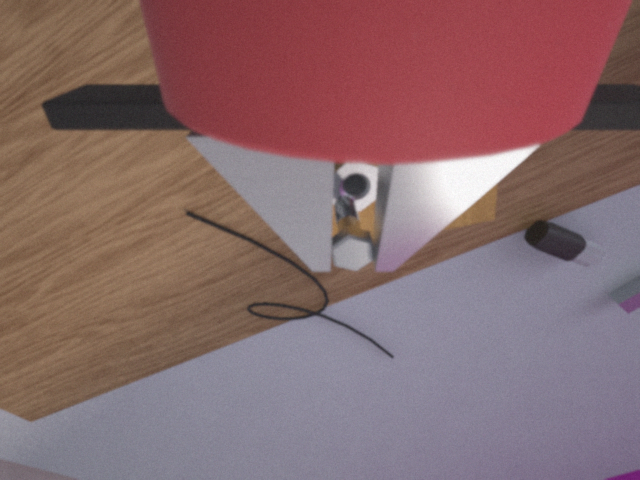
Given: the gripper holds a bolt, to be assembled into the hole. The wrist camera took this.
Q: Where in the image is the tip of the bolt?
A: [344, 204]
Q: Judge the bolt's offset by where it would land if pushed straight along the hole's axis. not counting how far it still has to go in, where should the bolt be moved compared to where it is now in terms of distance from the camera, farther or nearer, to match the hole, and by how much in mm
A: nearer, 4 mm
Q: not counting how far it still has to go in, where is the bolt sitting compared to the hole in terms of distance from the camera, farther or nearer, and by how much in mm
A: farther, 4 mm
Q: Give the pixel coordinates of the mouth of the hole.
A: [355, 187]
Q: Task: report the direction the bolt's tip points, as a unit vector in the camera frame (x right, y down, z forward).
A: [-0.03, -0.61, 0.79]
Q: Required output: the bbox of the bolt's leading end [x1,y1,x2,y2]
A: [334, 194, 355, 213]
